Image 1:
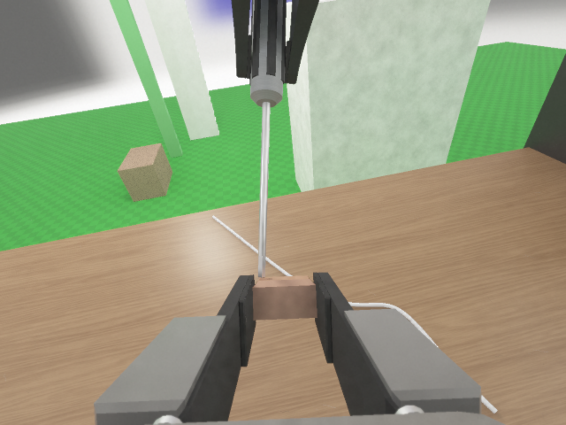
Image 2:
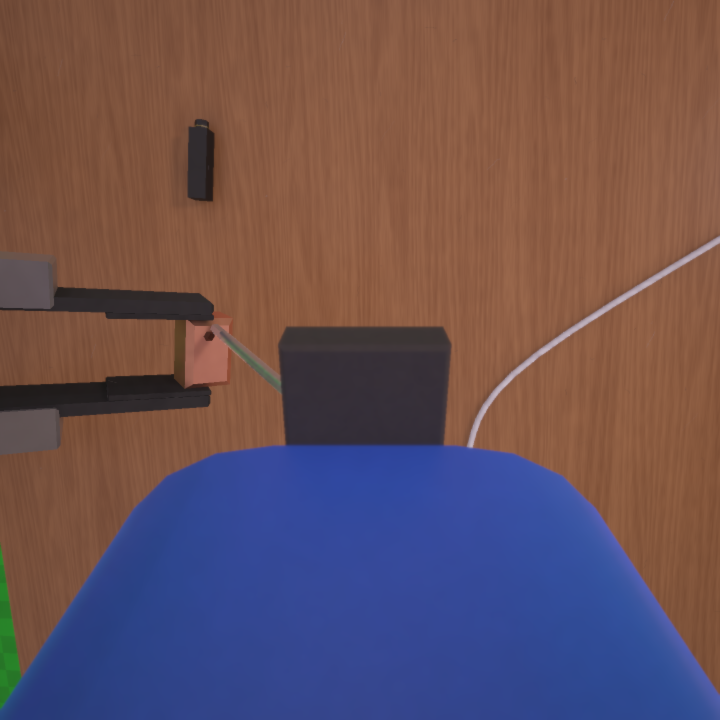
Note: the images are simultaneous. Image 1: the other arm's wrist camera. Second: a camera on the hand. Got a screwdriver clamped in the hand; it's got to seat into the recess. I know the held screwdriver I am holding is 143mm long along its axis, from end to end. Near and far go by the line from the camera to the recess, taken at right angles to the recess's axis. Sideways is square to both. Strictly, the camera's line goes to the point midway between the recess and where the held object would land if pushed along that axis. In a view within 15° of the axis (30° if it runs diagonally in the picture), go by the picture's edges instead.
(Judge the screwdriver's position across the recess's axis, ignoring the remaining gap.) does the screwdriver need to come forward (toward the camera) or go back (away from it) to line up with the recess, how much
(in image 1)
forward, 2.0 mm
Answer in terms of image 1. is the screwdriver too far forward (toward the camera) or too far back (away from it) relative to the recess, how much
too far back, 2.0 mm
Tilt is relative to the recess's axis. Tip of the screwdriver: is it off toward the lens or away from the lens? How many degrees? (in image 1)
Away from the lens, 3.0°
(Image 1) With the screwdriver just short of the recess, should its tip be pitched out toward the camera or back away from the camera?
Out toward the camera
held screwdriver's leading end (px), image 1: [261, 277]
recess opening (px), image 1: [268, 278]
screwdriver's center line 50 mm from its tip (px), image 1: [264, 171]
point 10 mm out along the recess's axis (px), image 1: [267, 256]
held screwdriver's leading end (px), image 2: [214, 328]
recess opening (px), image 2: [209, 336]
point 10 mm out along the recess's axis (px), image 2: [219, 342]
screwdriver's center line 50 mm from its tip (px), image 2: [268, 374]
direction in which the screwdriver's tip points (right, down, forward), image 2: [-0.55, -0.32, 0.77]
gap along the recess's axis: 0.7 mm
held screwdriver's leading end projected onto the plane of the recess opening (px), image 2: [214, 327]
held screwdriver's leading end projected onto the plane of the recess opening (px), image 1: [261, 278]
